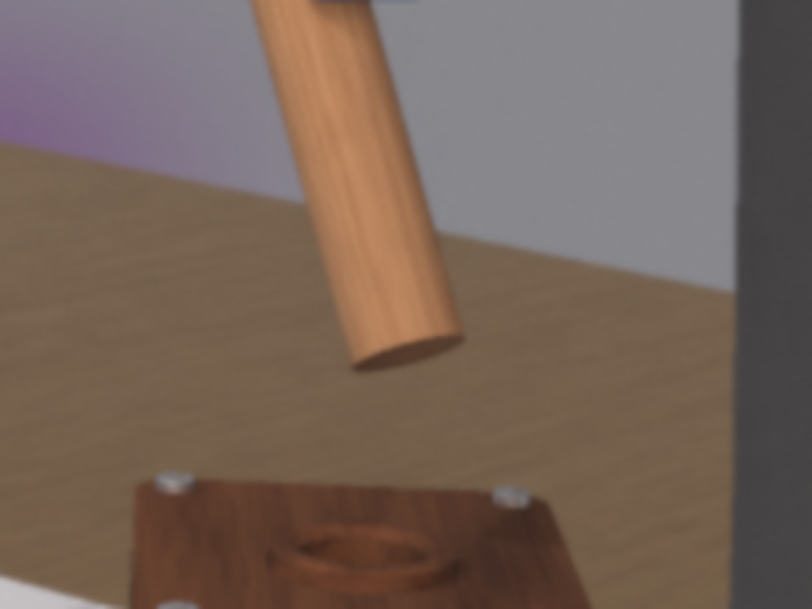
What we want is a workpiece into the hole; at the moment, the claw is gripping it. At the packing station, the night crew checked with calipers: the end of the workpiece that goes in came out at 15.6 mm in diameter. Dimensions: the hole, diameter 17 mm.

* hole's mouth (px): (364, 544)
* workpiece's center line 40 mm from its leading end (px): (330, 73)
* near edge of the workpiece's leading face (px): (401, 344)
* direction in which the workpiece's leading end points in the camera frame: [0.29, 0.95, -0.14]

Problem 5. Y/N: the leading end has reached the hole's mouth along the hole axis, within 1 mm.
no
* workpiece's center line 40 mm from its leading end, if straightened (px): (430, 56)
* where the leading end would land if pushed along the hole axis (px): (396, 539)

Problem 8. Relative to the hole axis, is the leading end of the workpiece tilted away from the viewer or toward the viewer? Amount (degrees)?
toward, 24 degrees

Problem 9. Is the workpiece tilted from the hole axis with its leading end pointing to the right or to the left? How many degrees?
right, 19 degrees

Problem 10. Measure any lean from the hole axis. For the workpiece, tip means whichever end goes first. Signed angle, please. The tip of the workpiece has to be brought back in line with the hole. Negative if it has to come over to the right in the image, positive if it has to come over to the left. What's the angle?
19°

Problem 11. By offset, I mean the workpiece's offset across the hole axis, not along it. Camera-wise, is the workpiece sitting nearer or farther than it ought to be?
farther

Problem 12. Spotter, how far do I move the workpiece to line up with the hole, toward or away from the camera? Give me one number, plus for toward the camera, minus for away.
+4 mm
